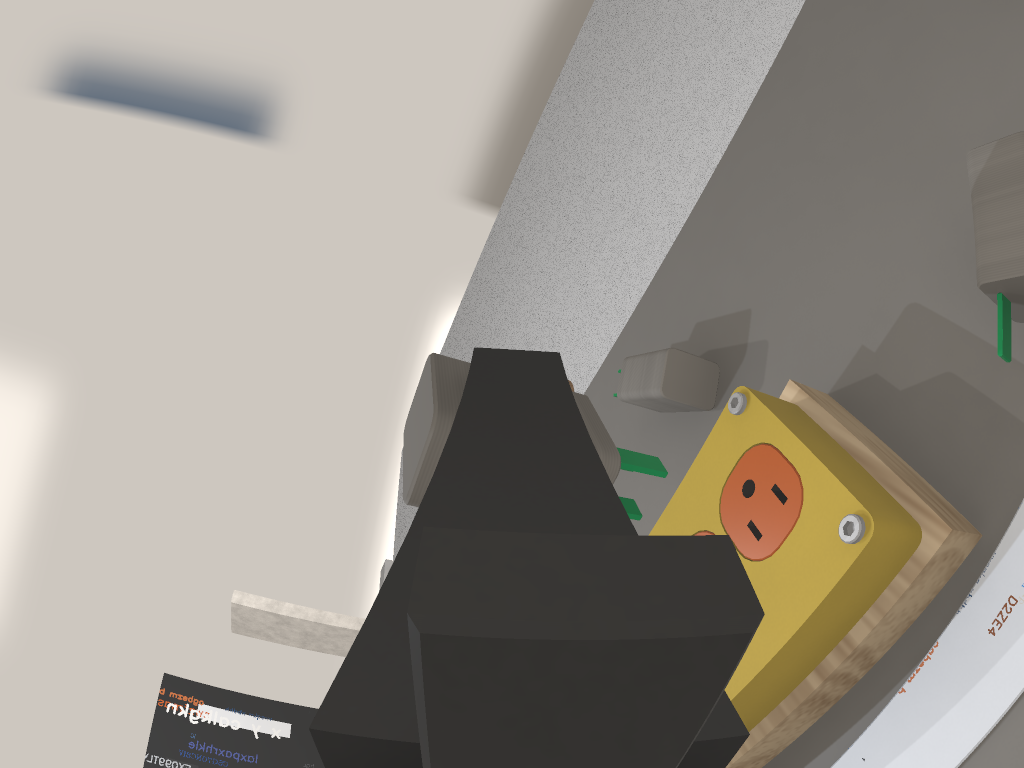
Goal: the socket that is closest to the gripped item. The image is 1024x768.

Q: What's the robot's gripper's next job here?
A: It's lined up and straight, so guide it straight in.
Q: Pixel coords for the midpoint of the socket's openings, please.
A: (758, 501)
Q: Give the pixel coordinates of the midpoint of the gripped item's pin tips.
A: (643, 476)
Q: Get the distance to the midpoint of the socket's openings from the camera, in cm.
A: 16.2 cm
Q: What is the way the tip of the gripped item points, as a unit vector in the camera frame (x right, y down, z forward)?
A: [0.92, 0.26, 0.29]
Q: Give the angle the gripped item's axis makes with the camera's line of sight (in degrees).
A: 57.8
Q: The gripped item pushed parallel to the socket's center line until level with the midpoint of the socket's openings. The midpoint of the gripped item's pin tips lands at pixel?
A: (757, 500)
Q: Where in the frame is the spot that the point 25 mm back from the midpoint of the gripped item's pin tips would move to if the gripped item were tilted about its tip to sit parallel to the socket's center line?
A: (549, 455)
